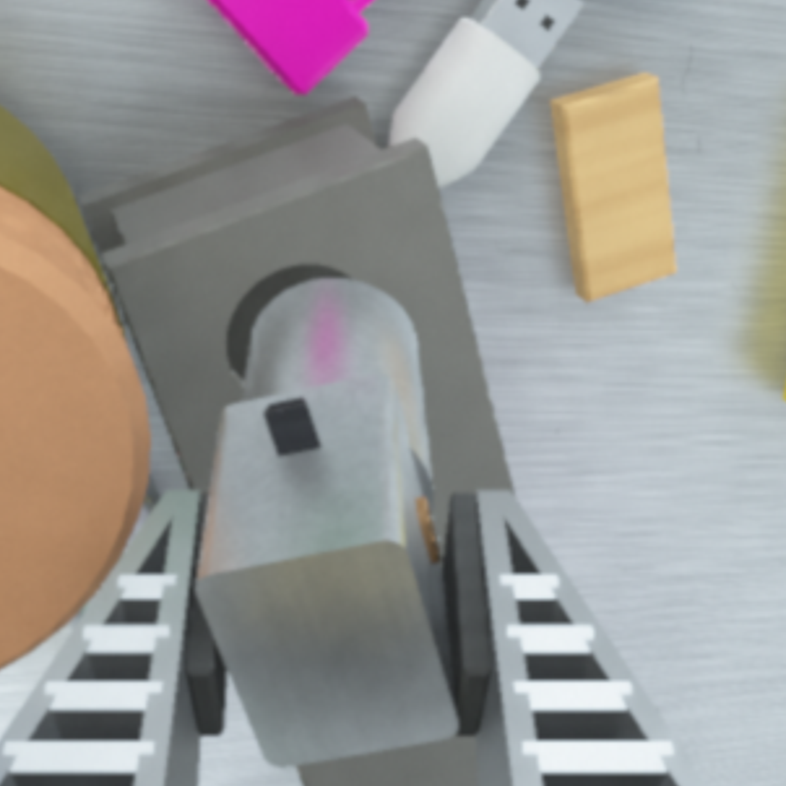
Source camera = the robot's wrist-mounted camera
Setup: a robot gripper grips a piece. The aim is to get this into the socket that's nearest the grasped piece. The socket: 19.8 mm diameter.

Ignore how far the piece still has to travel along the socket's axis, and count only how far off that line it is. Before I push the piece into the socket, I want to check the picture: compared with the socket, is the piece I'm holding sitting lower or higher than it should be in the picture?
higher
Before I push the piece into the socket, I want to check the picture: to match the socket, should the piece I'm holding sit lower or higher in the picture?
lower
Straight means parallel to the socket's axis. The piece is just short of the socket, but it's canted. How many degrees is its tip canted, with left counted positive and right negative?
-18°
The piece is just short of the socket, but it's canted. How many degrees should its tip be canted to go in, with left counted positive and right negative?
+18°
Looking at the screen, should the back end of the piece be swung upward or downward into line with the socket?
upward
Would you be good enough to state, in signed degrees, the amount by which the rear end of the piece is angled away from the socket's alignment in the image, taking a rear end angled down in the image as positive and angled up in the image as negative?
+8°
